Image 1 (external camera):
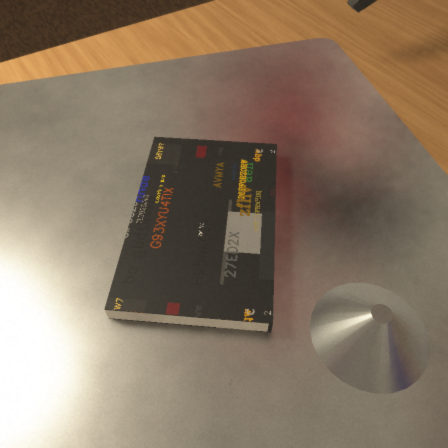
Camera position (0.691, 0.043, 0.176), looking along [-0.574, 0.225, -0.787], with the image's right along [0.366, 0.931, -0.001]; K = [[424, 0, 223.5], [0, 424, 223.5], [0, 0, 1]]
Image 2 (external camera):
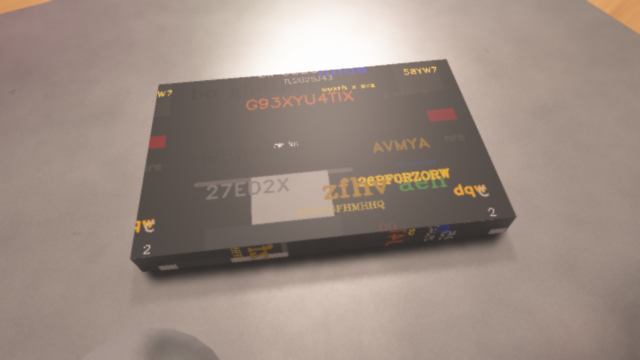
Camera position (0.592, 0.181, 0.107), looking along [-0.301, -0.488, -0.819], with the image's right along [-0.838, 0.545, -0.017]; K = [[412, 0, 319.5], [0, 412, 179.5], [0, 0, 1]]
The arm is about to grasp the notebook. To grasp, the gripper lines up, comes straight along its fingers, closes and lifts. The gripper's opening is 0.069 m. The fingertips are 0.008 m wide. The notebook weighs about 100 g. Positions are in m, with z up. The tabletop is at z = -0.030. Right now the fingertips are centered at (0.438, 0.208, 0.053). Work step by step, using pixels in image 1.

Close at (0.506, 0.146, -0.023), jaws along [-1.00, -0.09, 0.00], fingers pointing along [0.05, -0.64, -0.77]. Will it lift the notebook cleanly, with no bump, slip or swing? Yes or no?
Open fingertips: (242, 130) and (294, 194)
Their height above the table: 0.007 m
Way in: clear.
The fingers overlap it by 0.008 m from their tips.
They meet a corner or a slope.
That's too steep for friction to hold.
Answer: No
